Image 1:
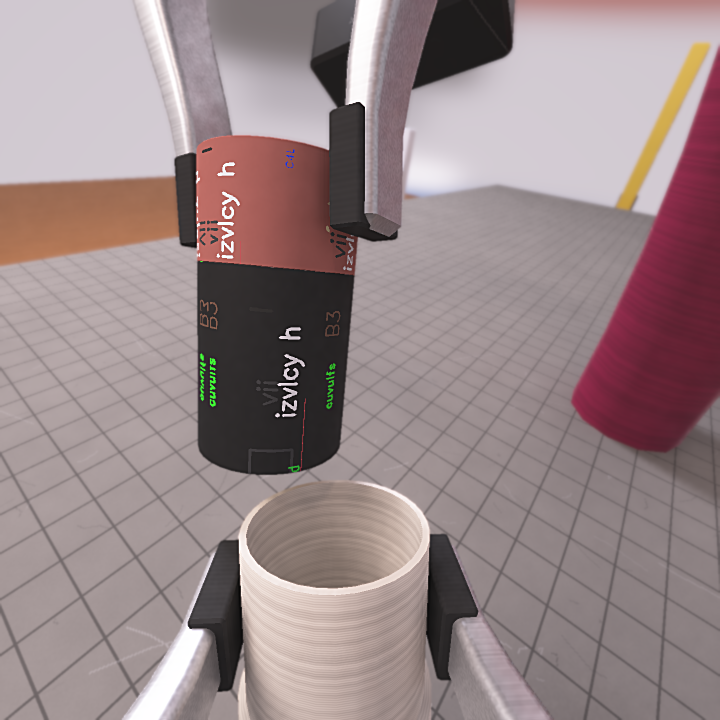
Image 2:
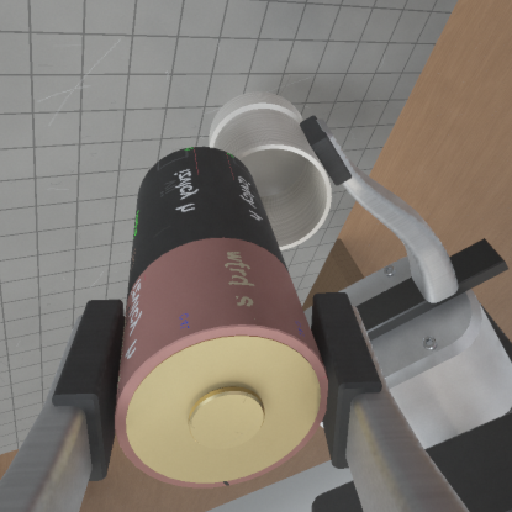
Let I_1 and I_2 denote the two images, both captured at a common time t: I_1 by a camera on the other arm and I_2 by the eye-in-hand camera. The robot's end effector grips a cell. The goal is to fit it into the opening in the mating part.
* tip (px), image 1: (272, 440)
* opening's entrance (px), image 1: (335, 523)
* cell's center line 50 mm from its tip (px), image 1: (281, 221)
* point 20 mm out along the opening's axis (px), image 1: (334, 426)
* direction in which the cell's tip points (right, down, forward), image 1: [-0.09, 0.97, 0.21]
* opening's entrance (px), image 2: (272, 200)
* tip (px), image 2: (197, 200)
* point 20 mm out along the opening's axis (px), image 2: (280, 239)
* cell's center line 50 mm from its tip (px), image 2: (218, 352)
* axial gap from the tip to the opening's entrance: 10.9 mm
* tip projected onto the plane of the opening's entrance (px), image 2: (199, 181)
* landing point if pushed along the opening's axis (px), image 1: (273, 482)
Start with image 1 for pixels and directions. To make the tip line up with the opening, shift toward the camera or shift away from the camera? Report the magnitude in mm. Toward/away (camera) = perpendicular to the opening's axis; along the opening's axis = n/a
toward, 19.1 mm
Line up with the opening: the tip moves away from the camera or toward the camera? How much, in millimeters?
toward, 19.1 mm
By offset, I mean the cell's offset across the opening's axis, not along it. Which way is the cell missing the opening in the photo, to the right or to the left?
It's missing it to the left.
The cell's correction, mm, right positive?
13.3 mm
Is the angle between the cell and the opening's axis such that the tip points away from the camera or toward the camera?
away
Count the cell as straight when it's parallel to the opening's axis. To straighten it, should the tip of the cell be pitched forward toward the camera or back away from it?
The tip should be pitched forward toward the camera.
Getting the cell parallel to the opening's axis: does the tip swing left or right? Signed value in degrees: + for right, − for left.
4
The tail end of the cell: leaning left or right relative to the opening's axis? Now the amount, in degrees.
right, 4°
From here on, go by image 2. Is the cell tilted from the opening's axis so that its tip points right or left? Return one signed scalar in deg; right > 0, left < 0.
-6
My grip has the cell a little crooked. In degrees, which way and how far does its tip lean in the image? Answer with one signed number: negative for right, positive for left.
6°
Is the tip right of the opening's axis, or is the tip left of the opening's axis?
left
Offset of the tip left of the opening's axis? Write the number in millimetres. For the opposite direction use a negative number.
21.6
